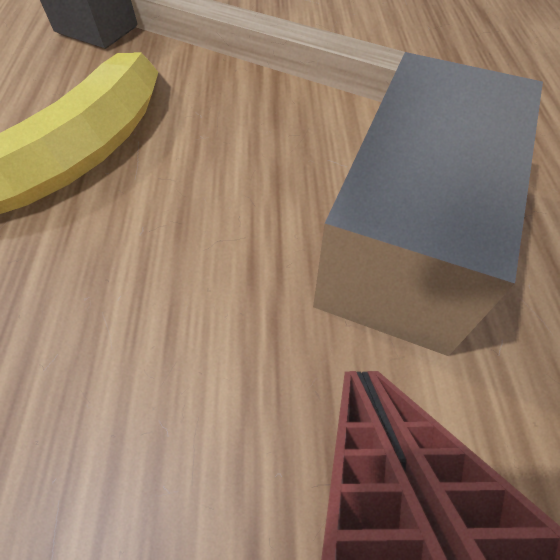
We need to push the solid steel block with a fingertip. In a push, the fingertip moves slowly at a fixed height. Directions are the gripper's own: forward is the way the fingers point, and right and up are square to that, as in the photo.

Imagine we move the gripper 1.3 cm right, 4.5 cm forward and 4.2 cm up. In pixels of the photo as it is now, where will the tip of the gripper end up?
(374, 235)

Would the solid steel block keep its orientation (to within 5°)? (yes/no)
no
